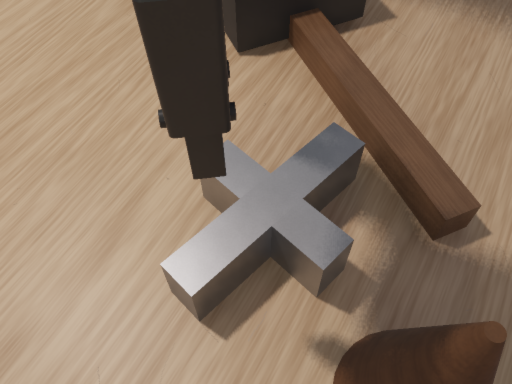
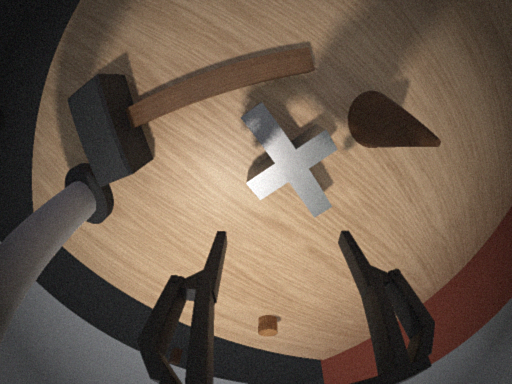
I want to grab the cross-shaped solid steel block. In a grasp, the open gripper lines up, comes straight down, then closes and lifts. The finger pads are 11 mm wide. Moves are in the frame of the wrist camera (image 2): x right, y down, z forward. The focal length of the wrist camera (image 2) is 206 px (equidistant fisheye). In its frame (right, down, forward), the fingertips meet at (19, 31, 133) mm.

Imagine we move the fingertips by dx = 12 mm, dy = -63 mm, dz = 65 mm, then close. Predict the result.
It's held firmly, and lifts cleanly.
